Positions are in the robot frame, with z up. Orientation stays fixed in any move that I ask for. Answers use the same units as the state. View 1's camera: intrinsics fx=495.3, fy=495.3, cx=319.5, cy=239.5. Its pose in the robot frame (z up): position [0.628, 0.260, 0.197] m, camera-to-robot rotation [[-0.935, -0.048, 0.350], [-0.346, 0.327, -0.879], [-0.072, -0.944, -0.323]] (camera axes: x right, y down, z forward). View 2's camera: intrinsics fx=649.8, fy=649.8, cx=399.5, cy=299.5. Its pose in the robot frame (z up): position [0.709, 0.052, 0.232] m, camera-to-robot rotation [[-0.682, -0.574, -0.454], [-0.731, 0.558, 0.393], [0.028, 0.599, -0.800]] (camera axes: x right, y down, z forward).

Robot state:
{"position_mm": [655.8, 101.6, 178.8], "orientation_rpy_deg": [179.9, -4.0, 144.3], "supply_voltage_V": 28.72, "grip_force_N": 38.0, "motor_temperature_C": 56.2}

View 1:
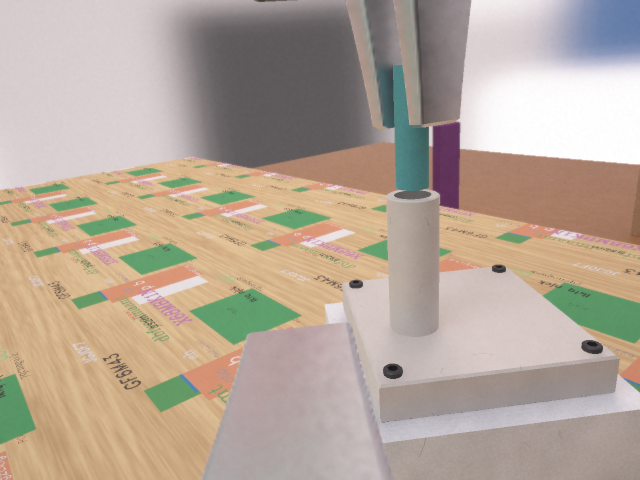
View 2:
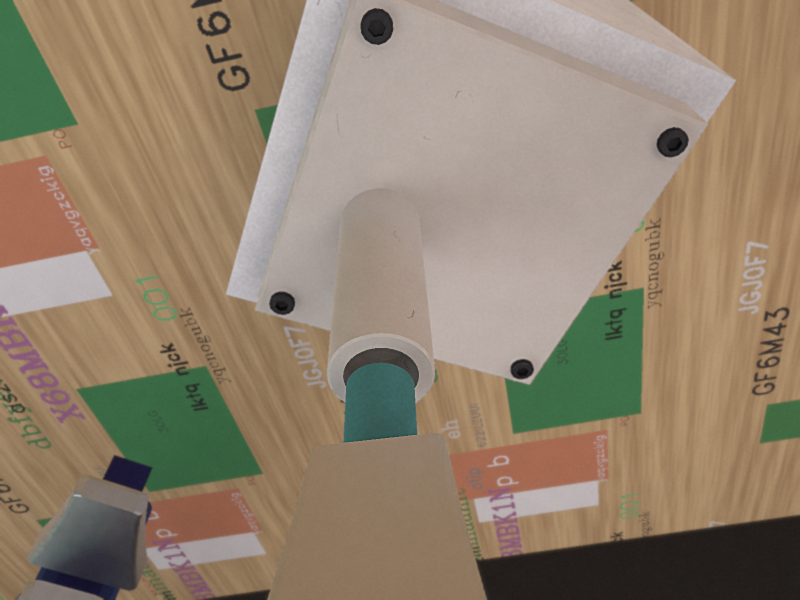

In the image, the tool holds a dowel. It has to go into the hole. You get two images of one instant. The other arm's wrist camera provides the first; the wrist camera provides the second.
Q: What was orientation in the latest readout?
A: [179.9, -4.0, 144.3]

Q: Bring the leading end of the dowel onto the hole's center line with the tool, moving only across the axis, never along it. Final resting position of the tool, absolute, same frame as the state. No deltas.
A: [655.7, 101.5, 178.8]

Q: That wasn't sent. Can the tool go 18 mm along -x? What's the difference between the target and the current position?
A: [-18.0, 0.0, 0.0]
